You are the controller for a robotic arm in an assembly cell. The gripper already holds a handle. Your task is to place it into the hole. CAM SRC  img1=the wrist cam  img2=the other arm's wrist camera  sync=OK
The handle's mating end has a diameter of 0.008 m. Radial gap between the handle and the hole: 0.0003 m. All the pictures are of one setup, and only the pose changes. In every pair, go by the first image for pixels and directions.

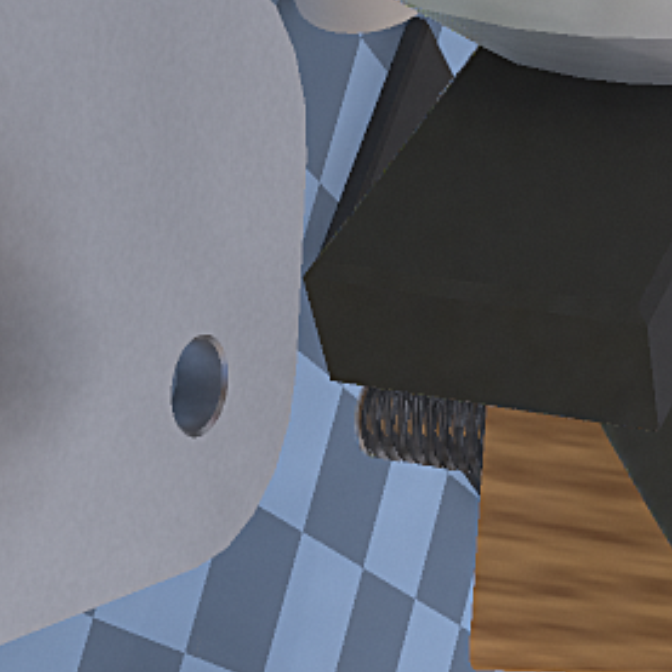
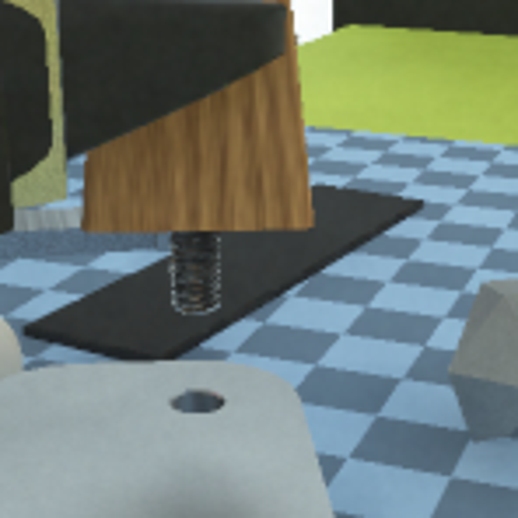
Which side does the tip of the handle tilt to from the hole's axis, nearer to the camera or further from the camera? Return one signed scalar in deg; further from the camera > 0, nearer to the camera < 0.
0.0

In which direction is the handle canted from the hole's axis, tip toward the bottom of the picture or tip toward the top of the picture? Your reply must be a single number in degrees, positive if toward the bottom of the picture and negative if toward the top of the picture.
0.0

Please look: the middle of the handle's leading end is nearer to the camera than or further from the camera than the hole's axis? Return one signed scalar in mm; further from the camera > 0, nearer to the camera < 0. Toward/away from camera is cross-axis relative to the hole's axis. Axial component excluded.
0.0
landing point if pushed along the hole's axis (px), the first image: (200, 385)

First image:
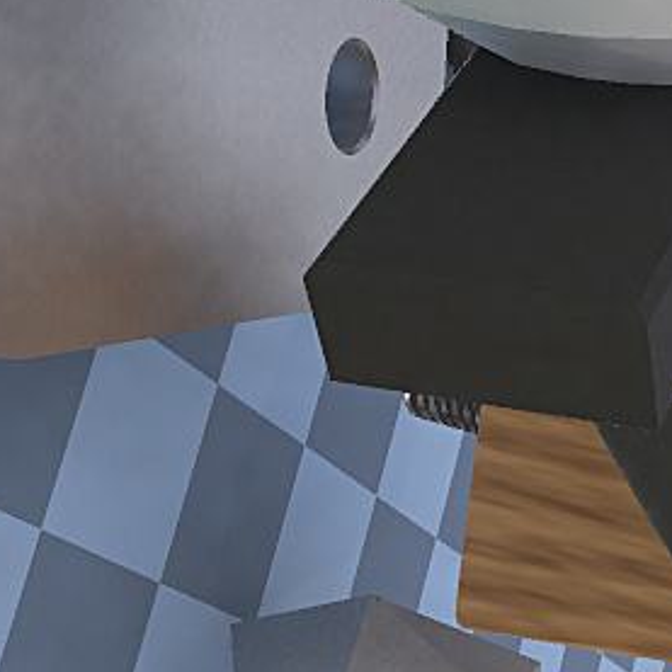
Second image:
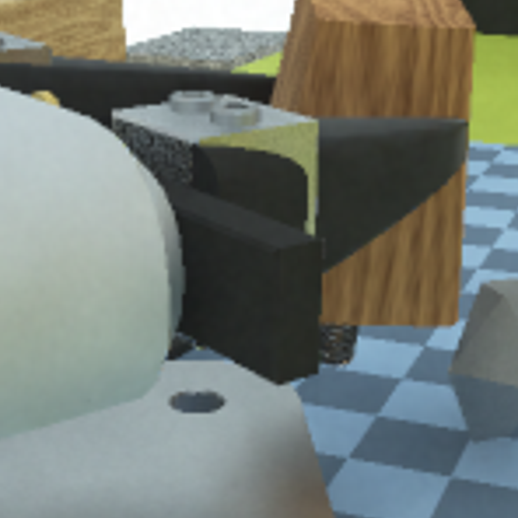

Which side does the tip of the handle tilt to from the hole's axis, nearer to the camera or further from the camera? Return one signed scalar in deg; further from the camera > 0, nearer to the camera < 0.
11.5

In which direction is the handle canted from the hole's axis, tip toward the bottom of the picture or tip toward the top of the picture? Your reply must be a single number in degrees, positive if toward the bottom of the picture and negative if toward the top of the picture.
-4.7

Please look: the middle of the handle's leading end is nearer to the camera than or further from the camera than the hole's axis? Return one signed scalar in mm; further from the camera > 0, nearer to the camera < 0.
18.3
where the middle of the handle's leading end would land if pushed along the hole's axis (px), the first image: (417, 375)

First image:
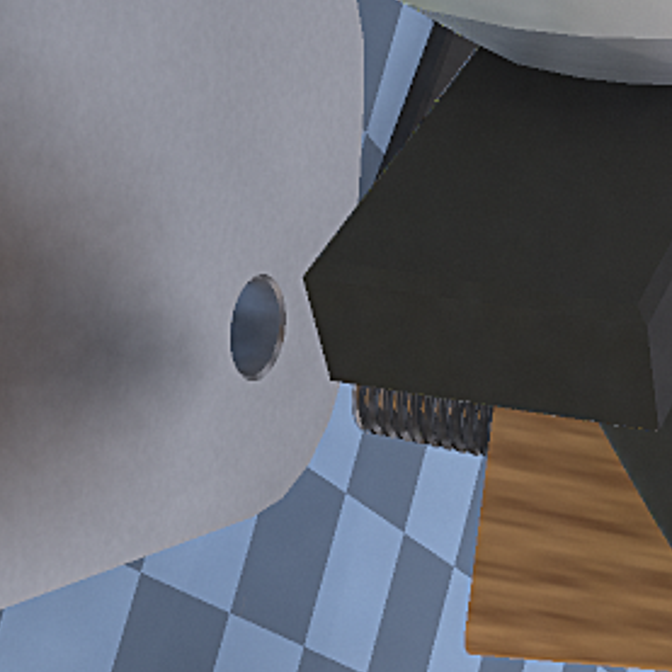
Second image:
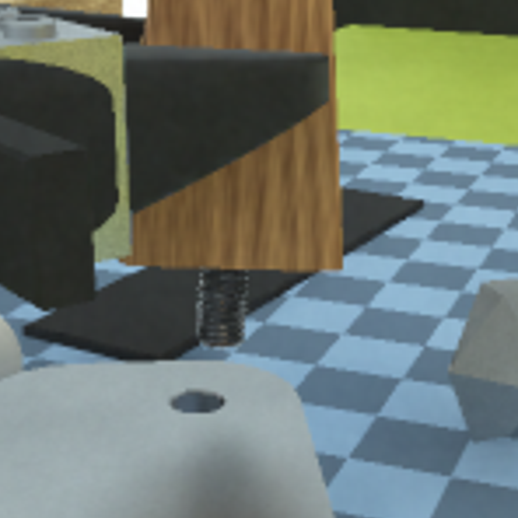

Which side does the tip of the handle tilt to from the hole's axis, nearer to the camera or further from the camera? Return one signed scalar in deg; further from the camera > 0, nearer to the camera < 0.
-2.1

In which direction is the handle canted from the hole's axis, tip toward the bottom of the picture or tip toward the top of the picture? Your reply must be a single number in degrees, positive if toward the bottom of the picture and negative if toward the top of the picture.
-2.7

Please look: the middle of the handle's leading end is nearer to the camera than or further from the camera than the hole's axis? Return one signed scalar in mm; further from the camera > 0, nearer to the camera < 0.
2.0
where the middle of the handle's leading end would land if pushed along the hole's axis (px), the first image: (264, 371)

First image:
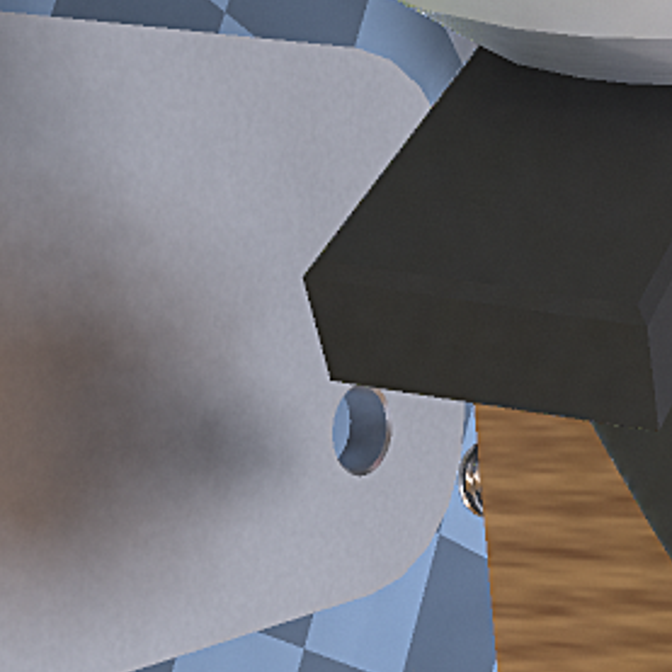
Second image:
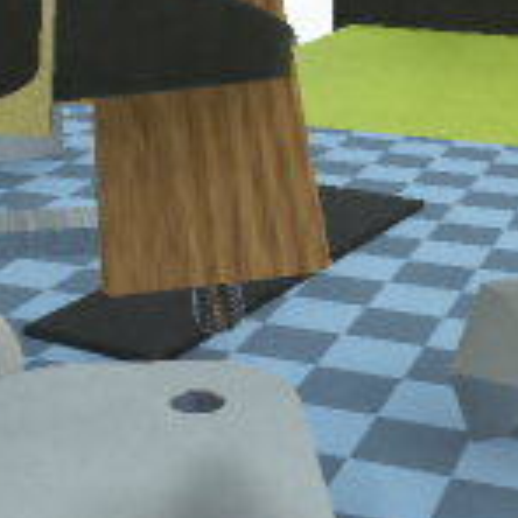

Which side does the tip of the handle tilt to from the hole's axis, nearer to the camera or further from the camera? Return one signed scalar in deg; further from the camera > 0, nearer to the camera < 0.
13.2

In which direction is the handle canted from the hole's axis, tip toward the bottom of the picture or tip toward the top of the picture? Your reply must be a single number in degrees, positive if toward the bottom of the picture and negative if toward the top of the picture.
3.2

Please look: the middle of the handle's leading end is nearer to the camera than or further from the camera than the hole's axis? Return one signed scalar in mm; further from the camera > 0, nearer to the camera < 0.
2.2
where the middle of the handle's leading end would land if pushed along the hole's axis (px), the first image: (372, 466)

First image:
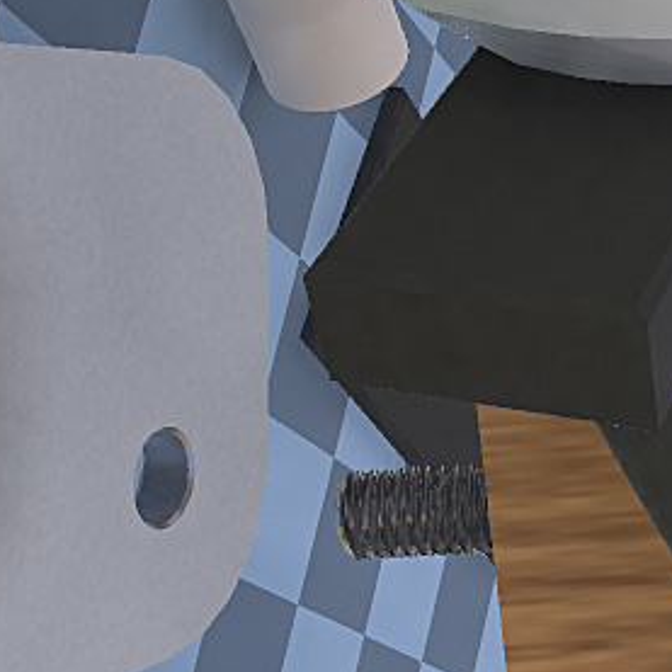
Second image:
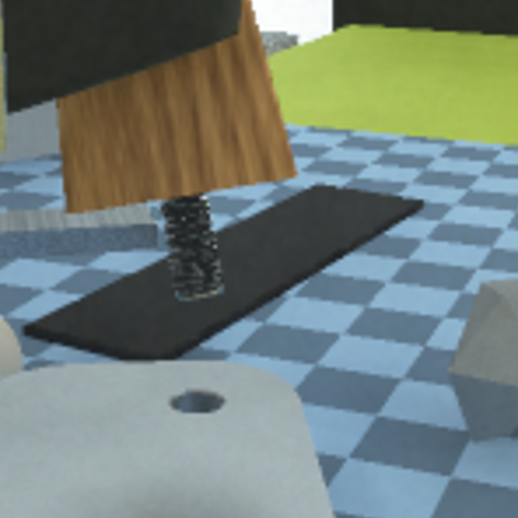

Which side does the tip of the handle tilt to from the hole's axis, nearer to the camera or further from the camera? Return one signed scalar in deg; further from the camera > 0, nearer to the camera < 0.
-6.0

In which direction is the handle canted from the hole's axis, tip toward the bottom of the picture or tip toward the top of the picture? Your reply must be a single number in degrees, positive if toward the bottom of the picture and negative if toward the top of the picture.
10.3

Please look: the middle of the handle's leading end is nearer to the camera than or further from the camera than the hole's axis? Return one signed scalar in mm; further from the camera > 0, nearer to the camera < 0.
-2.2
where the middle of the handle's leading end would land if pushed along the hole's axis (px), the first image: (149, 489)

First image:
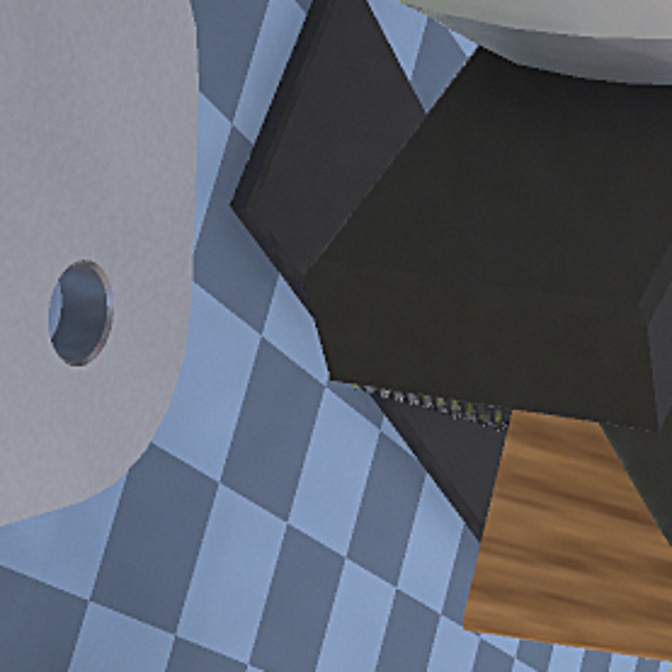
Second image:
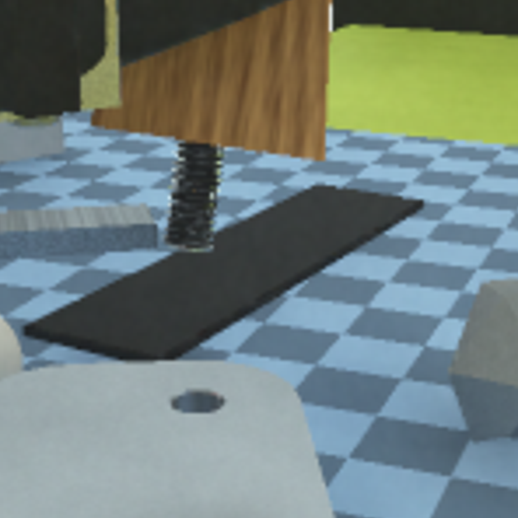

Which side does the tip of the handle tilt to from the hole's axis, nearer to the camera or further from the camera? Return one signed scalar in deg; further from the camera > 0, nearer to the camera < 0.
-8.8

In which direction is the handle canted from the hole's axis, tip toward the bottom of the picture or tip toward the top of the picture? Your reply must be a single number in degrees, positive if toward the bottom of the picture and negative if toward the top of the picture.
-7.8

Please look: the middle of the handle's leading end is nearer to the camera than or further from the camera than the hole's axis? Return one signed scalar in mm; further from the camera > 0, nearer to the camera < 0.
-0.9
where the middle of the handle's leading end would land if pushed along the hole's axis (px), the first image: (77, 300)
